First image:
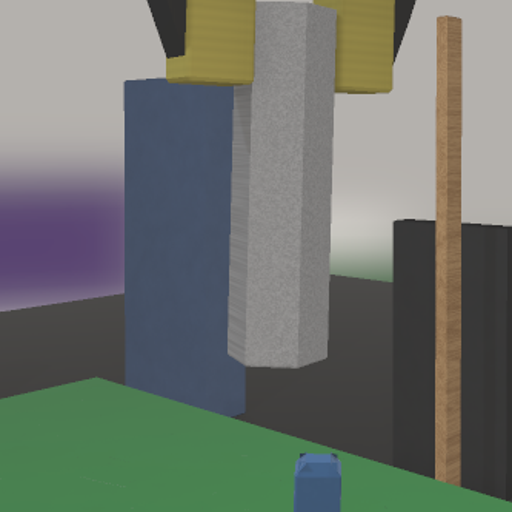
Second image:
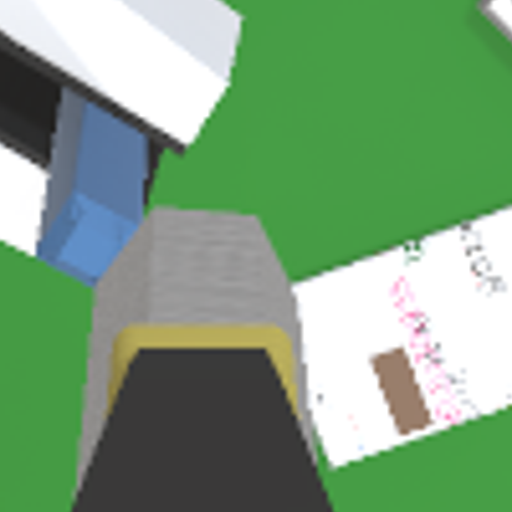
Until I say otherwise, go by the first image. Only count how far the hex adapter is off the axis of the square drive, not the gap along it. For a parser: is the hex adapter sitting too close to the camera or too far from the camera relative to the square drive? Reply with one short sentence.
It is too far from the camera.
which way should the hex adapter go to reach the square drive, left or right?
right
